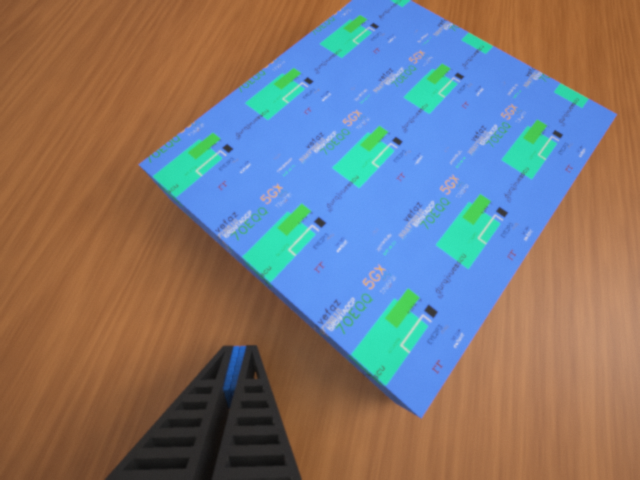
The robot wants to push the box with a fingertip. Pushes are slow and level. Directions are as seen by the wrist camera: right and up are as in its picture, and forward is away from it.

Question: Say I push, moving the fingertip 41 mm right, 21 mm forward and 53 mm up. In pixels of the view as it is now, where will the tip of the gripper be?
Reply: (335, 231)

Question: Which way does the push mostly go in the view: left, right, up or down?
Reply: up

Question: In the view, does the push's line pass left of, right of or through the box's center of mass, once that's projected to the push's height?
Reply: Through it

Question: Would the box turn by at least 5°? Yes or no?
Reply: No

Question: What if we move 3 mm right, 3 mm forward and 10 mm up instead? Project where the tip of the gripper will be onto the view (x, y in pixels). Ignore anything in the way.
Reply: (251, 330)

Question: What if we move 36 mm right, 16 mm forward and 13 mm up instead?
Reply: (326, 315)

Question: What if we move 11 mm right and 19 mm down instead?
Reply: (267, 400)

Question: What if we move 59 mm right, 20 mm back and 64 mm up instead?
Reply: (392, 199)
